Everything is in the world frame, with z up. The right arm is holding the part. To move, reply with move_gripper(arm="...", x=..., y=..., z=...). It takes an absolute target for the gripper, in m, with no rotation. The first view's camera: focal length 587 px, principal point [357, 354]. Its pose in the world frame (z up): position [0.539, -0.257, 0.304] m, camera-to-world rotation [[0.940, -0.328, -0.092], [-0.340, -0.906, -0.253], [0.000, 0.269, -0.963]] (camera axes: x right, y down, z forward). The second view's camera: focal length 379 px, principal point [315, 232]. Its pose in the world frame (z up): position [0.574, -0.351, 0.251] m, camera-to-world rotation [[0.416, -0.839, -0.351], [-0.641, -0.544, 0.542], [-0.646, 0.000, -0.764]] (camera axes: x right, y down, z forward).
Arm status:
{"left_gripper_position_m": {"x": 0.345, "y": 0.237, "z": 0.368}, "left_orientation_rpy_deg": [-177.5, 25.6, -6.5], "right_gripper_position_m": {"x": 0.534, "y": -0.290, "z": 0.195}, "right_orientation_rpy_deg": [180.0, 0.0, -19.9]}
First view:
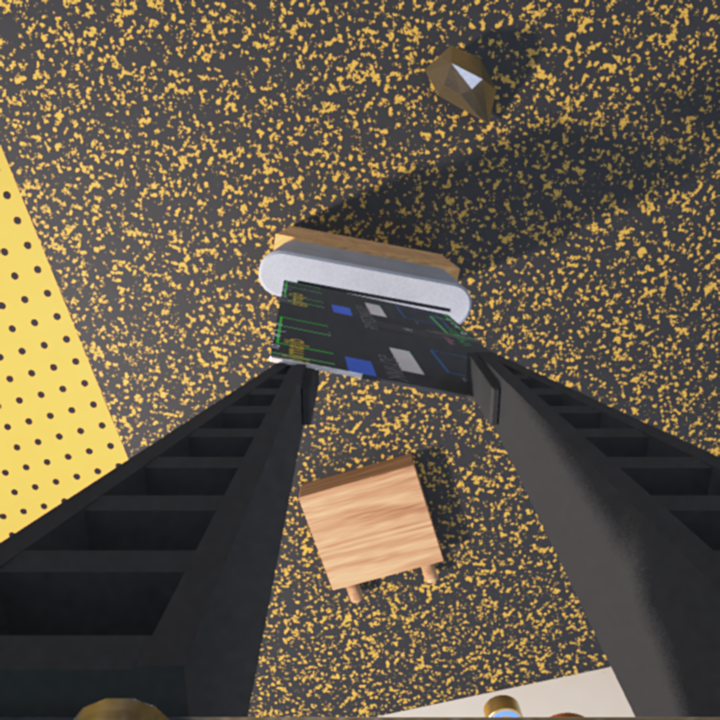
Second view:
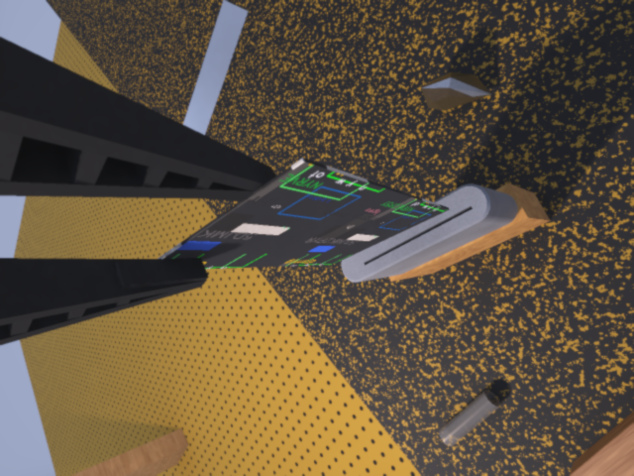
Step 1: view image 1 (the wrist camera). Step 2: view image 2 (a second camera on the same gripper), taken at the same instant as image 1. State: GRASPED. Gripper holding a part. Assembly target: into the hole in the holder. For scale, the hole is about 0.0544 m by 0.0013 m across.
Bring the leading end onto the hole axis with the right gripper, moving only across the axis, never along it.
move_gripper(arm="right", x=0.536, y=-0.293, z=0.195)
